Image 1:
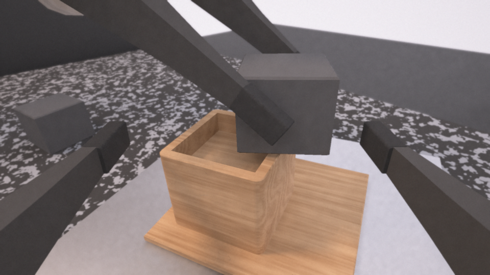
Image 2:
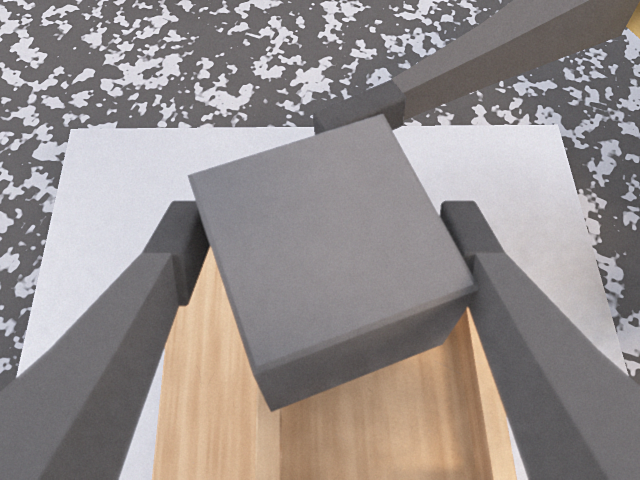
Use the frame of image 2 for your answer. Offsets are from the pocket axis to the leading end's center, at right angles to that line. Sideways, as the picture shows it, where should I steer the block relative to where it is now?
Further right

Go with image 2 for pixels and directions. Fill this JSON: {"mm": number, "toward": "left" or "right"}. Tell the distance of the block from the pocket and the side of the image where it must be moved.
{"mm": 16.8, "toward": "right"}

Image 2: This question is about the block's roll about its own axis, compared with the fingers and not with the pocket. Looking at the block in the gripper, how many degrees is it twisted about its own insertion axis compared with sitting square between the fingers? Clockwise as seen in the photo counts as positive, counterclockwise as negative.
-21°

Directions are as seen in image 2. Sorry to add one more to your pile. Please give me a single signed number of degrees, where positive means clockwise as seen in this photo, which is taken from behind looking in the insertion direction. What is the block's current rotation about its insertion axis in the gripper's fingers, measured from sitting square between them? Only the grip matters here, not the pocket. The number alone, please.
-21

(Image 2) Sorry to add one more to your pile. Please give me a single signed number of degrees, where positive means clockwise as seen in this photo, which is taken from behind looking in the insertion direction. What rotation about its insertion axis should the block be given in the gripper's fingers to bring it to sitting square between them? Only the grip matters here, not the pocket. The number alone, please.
21

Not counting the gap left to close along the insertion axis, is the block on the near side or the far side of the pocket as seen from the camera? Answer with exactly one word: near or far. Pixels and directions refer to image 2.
far

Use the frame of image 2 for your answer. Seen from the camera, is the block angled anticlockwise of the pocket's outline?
Yes

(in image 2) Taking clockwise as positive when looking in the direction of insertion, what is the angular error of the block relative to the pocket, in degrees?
-19°
